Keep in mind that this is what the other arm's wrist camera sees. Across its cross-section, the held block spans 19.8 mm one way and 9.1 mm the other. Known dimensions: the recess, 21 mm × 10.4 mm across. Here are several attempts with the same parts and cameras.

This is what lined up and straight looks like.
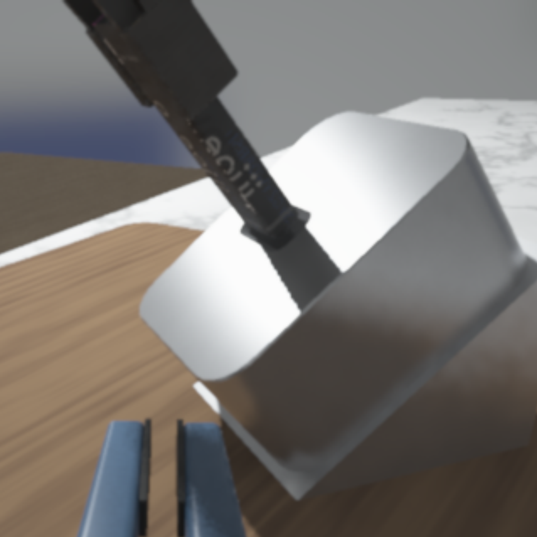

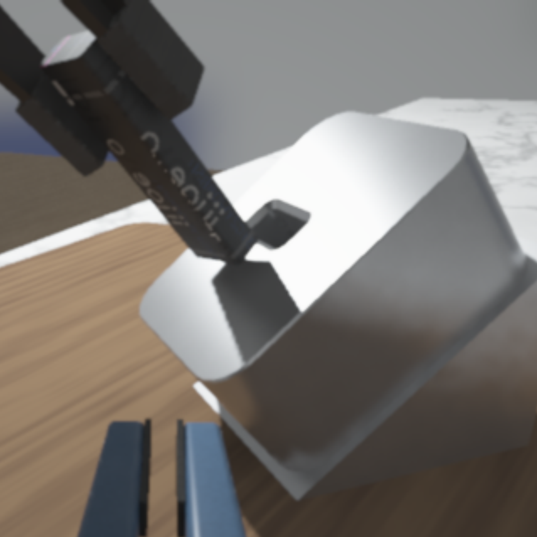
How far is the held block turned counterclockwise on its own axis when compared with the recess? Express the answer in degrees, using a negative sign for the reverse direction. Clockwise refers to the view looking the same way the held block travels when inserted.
15.8
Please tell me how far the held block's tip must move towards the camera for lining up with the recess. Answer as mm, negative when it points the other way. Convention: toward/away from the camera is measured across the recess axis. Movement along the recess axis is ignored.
-2
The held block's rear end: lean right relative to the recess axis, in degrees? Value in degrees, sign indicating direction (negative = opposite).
0.9
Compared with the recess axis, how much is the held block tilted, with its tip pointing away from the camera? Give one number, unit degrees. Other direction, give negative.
3.7
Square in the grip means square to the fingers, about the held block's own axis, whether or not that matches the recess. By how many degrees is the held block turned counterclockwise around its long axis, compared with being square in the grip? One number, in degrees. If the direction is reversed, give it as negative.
-29.9
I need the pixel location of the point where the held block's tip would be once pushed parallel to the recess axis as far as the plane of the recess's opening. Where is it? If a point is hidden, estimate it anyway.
[234, 258]
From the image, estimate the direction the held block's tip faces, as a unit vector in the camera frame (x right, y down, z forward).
[0.59, 0.55, 0.59]
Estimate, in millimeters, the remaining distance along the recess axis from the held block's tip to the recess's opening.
4 mm

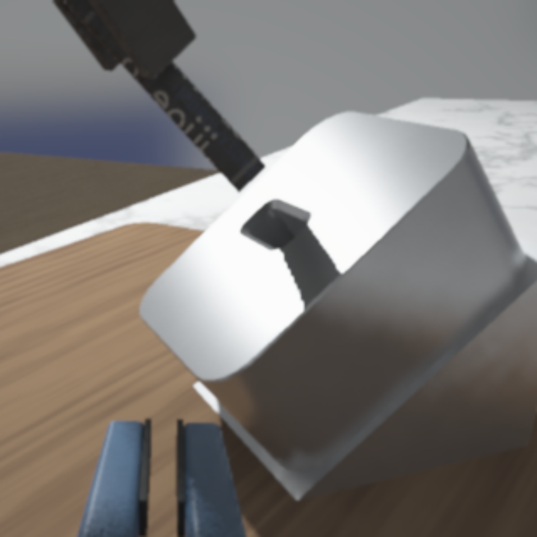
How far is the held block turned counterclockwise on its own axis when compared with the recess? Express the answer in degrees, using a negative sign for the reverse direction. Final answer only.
-15.1
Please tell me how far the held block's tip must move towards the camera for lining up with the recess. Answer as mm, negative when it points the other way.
4
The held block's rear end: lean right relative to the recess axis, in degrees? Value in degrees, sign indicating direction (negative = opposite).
-6.1
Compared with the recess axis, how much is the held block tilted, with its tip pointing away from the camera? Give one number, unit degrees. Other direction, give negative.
-23.3
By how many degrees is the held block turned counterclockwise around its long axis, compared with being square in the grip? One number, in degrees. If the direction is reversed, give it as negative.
-15.0
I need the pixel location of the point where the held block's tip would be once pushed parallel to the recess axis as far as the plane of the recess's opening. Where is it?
[276, 211]
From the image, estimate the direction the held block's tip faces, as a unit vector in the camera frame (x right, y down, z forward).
[0.70, 0.70, 0.15]
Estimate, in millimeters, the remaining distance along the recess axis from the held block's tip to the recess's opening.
12 mm
